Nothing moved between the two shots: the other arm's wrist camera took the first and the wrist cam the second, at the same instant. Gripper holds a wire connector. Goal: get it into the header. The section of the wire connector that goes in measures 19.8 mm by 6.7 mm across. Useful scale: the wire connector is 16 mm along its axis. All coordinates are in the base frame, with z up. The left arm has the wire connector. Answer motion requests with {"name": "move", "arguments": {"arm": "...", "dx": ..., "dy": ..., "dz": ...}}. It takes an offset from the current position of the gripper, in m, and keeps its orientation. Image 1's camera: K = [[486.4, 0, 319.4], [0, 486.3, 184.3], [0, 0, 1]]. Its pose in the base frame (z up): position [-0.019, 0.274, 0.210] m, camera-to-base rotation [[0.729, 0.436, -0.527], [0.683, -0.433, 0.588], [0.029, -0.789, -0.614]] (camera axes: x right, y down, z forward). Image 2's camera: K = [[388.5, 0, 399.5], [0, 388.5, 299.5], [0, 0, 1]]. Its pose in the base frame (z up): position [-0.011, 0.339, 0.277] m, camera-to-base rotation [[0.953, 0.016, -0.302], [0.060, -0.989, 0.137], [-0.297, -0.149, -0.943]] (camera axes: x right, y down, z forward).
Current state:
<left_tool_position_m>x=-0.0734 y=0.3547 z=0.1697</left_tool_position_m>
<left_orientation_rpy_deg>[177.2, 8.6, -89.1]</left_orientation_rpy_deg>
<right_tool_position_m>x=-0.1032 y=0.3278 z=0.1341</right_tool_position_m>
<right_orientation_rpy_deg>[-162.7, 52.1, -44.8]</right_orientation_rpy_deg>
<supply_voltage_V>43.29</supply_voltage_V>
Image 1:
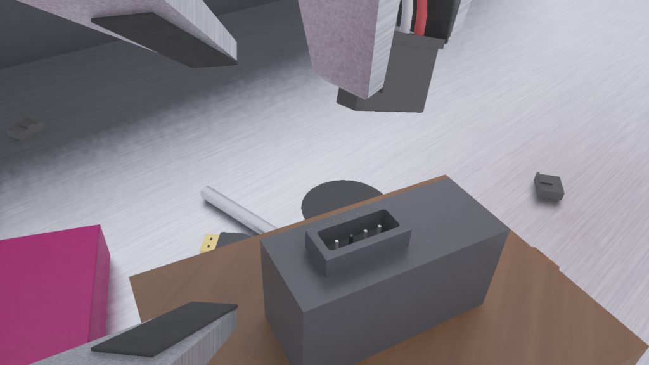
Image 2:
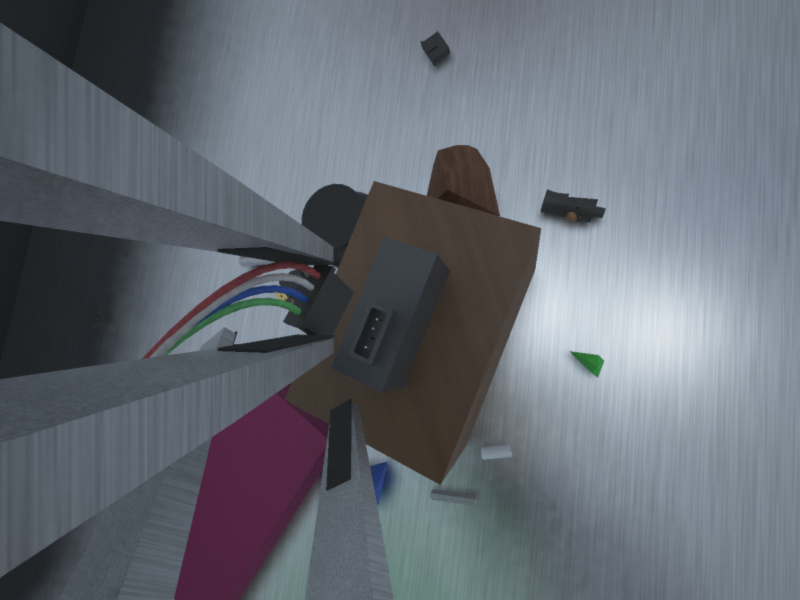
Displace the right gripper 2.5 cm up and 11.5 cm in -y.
{"name": "move", "arguments": {"arm": "right", "dx": 0.0000, "dy": -0.1150, "dz": 0.0250}}
